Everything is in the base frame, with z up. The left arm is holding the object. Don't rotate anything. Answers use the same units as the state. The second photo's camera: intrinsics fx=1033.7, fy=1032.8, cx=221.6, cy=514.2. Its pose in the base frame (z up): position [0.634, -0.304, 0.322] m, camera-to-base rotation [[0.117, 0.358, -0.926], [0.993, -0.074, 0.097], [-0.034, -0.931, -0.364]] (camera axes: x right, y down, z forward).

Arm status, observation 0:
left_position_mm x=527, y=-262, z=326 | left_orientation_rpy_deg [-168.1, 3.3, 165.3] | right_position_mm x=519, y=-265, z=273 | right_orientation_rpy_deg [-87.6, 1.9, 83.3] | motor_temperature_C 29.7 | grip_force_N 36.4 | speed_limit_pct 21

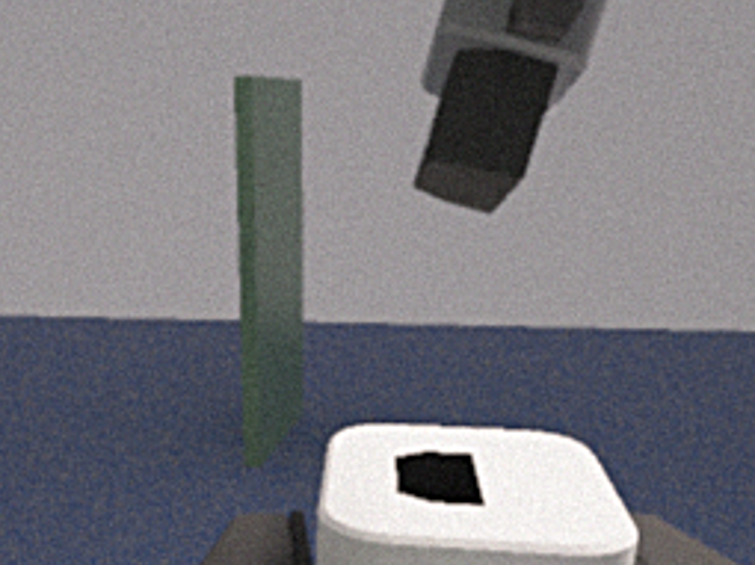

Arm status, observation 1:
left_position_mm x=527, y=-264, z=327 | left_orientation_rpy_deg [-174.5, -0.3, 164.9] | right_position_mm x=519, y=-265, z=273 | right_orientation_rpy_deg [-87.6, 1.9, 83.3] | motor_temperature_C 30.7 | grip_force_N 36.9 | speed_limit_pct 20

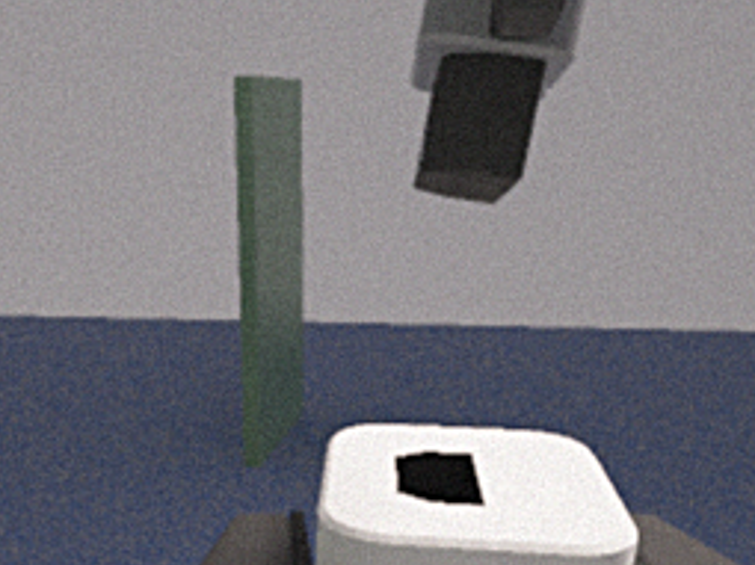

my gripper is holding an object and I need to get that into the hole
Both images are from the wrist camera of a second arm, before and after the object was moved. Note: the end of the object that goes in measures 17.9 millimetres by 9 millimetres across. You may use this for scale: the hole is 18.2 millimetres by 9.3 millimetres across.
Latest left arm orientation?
[-174.5, -0.3, 164.9]

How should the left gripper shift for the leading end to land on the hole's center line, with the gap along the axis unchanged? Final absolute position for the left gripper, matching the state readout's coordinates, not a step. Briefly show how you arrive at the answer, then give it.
Now at x=527, y=-264, z=327
Move by x=-2, y=1, z=0
x: 527 - 2 = 525
y: -264 + 1 = -263
z: 327 + 0 = 327
=> x=525, y=-263, z=327

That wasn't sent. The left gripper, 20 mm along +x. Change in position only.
x=20, y=0, z=0
